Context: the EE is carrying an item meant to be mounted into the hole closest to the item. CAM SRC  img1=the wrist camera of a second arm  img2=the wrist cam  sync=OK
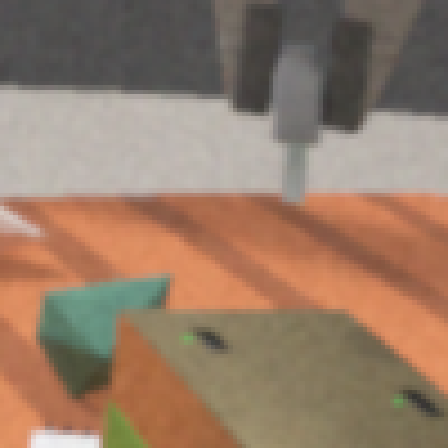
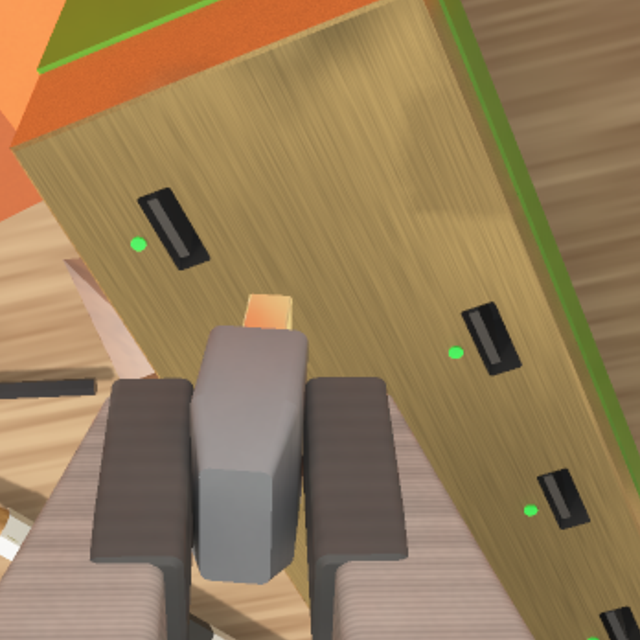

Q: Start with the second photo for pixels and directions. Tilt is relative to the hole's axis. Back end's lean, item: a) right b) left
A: b

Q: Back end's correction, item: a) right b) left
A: a

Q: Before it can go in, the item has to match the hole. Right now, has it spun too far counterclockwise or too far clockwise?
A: clockwise

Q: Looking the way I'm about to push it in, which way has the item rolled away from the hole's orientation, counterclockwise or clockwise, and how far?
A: Clockwise, 25°.

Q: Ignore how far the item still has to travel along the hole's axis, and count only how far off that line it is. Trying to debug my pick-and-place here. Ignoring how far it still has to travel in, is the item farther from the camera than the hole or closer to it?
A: Closer

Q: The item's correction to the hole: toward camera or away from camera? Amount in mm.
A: Away from camera, 7.6 mm.

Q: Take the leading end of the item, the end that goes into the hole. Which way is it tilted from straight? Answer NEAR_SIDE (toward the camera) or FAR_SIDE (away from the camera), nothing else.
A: FAR_SIDE

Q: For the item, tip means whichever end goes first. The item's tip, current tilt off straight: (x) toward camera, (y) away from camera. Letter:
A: y

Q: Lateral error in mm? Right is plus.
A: 12.7 mm
